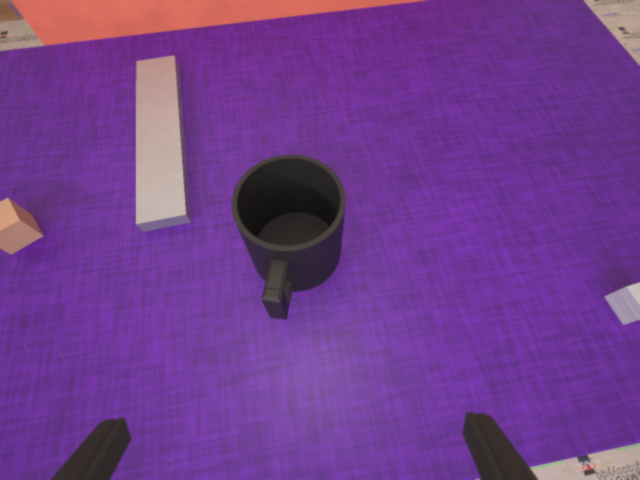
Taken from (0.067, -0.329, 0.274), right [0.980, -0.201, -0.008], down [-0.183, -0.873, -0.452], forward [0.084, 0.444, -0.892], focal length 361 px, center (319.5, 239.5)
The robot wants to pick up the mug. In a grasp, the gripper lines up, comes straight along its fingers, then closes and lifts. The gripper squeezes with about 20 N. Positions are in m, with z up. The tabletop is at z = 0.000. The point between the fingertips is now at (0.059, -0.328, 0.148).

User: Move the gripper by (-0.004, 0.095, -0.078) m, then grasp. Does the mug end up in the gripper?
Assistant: No.
